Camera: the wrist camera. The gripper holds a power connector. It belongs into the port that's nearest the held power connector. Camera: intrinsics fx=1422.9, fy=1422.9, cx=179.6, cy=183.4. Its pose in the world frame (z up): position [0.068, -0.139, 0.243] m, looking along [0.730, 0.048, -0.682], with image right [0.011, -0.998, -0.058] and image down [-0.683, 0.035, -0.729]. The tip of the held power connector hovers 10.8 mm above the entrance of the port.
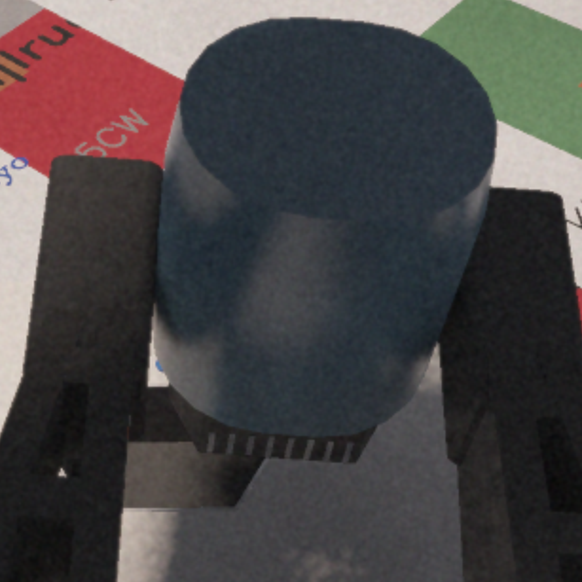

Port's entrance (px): (161, 445)
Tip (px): (277, 390)
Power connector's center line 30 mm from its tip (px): (322, 184)
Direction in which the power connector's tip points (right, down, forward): [-0.06, 0.62, 0.78]
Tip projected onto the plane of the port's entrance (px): (278, 461)
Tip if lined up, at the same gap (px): (154, 374)
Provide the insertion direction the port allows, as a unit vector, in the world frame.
[0.00, 0.00, -1.00]
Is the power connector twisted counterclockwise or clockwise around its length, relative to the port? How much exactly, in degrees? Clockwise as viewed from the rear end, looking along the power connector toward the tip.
Clockwise, 1°
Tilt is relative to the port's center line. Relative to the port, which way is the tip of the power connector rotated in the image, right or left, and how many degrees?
Left, 6 degrees
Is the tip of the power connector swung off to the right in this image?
No.
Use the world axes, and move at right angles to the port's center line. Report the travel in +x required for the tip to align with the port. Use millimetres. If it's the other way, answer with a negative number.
+2.3
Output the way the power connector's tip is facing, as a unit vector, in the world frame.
[0.14, 0.12, -0.98]
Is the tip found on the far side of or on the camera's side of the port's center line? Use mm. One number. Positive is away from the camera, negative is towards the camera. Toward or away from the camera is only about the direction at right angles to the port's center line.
-2.8
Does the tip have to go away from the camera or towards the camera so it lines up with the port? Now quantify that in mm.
Away, 2.8 mm
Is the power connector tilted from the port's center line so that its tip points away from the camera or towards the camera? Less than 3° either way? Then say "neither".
Away
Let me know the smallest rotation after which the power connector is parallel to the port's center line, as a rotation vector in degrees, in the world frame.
[-7, 8, 0]
